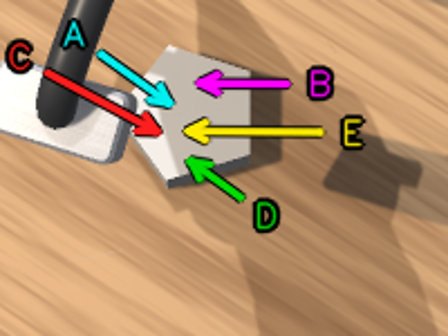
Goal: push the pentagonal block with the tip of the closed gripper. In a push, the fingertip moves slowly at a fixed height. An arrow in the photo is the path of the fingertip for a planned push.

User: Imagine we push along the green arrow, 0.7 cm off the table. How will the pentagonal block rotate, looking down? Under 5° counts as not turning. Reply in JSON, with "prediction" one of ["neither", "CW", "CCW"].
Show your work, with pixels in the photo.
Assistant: The push goes from (241, 197) to (190, 161).
In the photo, it goes mostly left.
The center of mass is at (190, 117).
The push's line passes below the center of mass.
Pushing left, below the center of mass, turns it clockwise.
Answer: {"prediction": "CW"}
